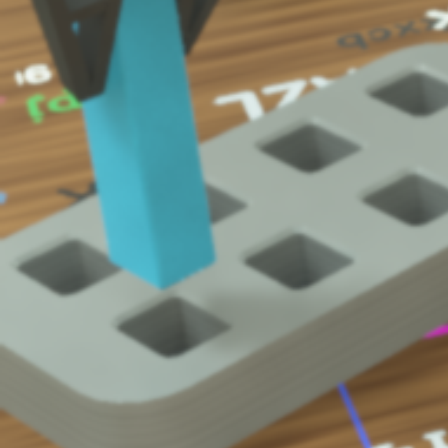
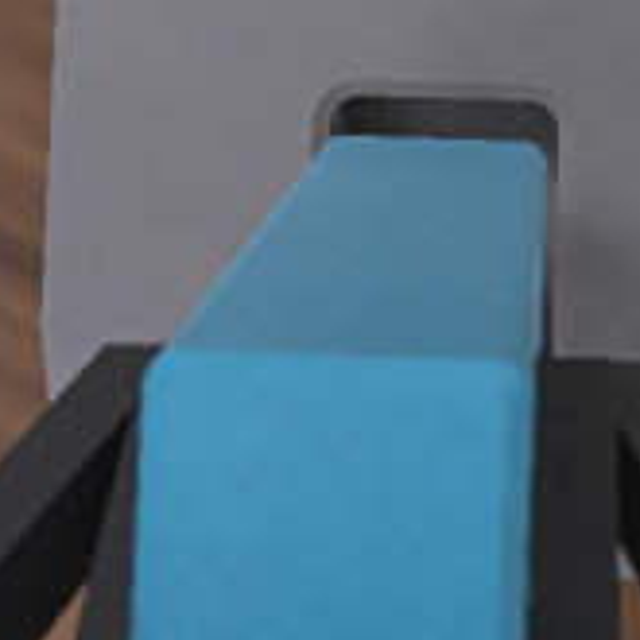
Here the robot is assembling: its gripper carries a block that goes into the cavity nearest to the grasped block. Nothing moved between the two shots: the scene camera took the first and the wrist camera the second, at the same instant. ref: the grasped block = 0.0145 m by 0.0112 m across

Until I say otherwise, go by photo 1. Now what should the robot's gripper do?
It's lined up and straight, so slide it straight in.
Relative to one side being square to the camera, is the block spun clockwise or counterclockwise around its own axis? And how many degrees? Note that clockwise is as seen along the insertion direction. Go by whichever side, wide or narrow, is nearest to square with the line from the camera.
31.0° counterclockwise
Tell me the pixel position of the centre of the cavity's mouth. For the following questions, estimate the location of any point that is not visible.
(173, 322)
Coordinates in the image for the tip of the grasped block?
(163, 263)
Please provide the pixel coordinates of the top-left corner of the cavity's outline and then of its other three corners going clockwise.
(112, 322), (175, 289), (234, 323), (170, 357)
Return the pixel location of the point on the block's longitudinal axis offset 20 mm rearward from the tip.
(145, 153)
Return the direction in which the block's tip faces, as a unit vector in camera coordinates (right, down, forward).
[0.06, 0.90, 0.43]
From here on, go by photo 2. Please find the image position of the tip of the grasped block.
(430, 284)
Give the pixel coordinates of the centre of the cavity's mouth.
(439, 248)
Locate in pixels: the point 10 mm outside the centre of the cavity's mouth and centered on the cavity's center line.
(431, 277)
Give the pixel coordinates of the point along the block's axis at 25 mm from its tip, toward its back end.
(399, 385)
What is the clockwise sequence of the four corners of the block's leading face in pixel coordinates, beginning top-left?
(337, 147), (532, 154), (523, 422), (326, 415)
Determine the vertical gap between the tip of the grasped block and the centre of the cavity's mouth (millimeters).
11.2
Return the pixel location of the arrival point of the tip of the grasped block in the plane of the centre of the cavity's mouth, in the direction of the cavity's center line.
(439, 250)
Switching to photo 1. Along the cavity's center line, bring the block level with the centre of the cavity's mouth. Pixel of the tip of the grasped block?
(173, 323)
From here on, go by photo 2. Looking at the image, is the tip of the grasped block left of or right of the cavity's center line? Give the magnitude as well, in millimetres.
0.0 mm
